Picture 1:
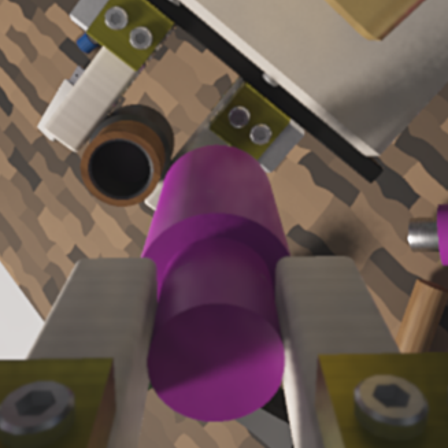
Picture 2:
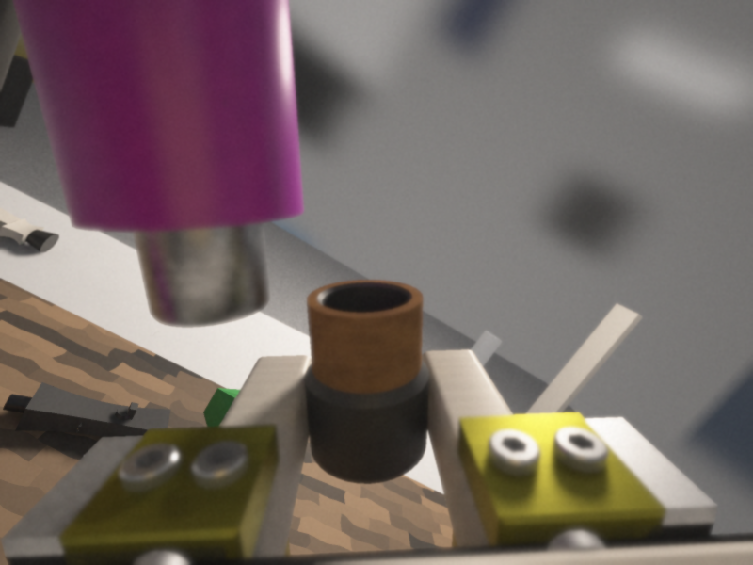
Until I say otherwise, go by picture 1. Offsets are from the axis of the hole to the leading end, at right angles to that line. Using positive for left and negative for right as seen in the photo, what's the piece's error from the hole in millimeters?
-25 mm

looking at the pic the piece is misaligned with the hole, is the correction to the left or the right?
to the left

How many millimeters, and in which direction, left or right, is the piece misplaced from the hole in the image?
25 mm, right
